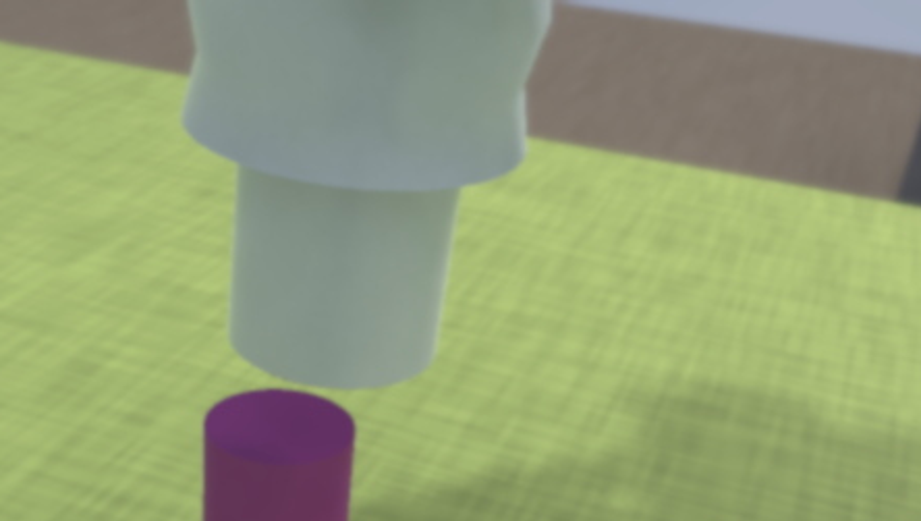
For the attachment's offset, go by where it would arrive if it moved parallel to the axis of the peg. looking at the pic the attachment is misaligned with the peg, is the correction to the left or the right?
to the left

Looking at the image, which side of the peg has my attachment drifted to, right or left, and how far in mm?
Right, 5 mm

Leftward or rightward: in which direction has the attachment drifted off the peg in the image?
Rightward

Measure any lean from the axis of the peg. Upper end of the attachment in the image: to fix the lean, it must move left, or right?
left

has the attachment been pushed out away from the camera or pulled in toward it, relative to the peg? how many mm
pulled in toward the camera, 2 mm

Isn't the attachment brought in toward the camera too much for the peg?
Yes

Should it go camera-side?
No.
